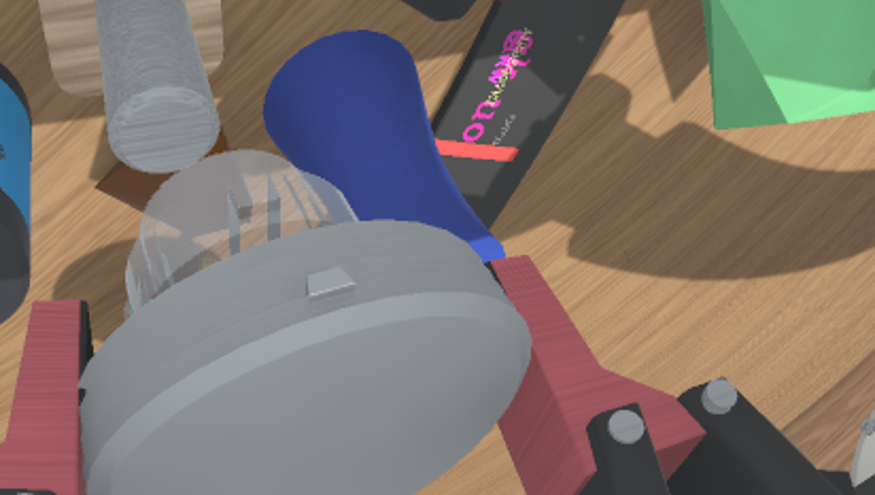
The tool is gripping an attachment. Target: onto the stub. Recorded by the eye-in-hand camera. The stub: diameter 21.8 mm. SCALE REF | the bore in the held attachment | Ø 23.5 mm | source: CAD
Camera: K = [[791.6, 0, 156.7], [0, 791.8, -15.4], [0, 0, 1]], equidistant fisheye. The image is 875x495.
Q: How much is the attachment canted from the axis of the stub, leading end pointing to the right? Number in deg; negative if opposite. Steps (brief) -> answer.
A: Leading end at (225, 218)
30 mm back along its center line: (286, 363)
If it were straight, that would be at (265, 372)
The difference has a component of 21.7 px to the right
At about 7.54 px/mm, that's 21.7 / 7.54 = 2.9 mm
Its tail end leans asin(2.9 / 30) = 6° that way, so its leading end points to the left
=> -6

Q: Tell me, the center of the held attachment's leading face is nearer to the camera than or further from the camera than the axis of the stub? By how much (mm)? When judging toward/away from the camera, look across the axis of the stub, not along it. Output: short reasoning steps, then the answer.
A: Leading end at (225, 218), stub at (165, 138)
Gap along the axis ≈ 29.0 mm
Pushed straight on, it lands at (196, 108)
Its miss has a component of 21.9 px nearer to the camera
Scale that way ≈ 4.04 px/mm
Offset = 21.9 / 4.04 = 5.4 mm
=> Nearer, 5.4 mm

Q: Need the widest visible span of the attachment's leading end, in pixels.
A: 174 px

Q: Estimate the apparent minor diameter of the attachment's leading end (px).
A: 119 px

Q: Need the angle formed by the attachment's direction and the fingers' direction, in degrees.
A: 9 deg

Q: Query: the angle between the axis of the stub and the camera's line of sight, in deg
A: 40 deg

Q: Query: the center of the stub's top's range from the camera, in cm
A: 15.3 cm

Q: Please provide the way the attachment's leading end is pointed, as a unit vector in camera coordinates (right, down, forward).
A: [-0.21, -0.43, 0.88]
